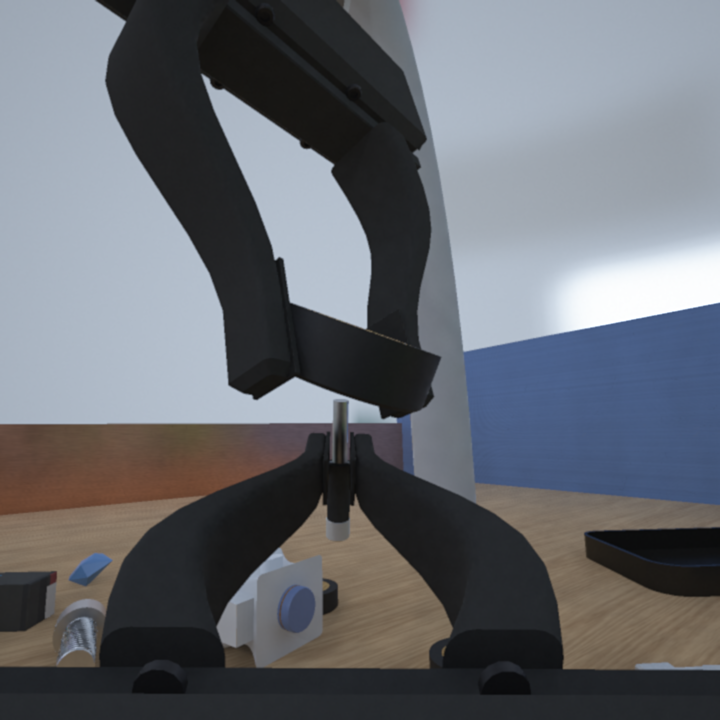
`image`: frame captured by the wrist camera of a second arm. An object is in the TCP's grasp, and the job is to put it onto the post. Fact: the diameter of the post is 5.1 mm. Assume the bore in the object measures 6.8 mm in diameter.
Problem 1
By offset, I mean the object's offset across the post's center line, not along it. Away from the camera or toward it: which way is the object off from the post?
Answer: toward

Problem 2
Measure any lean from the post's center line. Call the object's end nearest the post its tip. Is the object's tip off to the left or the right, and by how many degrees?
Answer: The left, 18°

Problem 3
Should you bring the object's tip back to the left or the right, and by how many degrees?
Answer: The right, 18°

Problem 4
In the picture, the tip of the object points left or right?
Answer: left
